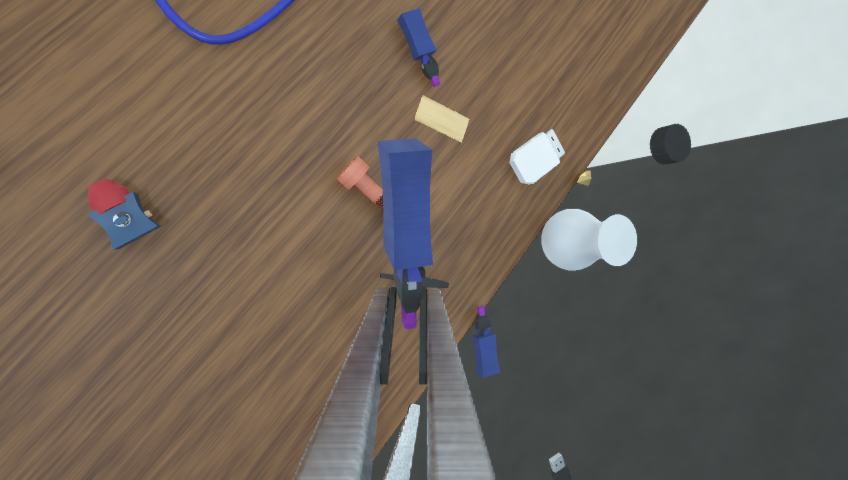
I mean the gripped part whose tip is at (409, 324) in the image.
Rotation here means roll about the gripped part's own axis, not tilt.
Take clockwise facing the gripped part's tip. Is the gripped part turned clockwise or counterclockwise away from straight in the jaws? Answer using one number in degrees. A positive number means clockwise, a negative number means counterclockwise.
15.5

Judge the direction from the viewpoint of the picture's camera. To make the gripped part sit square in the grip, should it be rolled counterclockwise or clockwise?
clockwise

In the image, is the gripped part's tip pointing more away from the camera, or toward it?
away
